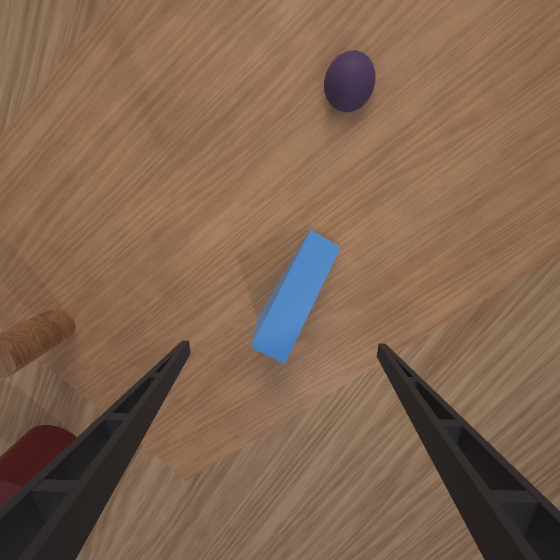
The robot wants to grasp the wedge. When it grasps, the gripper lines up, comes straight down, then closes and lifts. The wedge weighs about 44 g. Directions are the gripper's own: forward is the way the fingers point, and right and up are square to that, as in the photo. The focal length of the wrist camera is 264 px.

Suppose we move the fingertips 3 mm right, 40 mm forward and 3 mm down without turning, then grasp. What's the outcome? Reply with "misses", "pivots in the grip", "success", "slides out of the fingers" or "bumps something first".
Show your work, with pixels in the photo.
Open fingertips: (216, 317) and (361, 319)
Their height above the table: 39 mm
Way in: clear.
Between the pads: nothing. They close 4 mm short of it.
Answer: misses

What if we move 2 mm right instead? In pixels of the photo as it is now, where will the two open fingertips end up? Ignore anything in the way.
(194, 347) and (382, 350)

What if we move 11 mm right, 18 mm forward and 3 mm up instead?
(219, 325) and (387, 328)

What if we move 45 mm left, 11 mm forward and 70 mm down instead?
(135, 434) and (285, 437)

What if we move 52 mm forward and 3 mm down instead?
(216, 310) and (351, 311)
